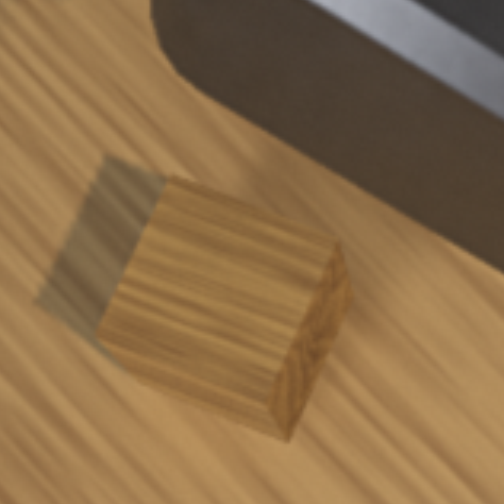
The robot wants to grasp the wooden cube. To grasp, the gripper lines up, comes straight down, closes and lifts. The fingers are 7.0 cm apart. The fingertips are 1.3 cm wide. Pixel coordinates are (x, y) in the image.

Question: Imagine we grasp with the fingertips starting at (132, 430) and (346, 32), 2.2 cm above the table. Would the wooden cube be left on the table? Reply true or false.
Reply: false
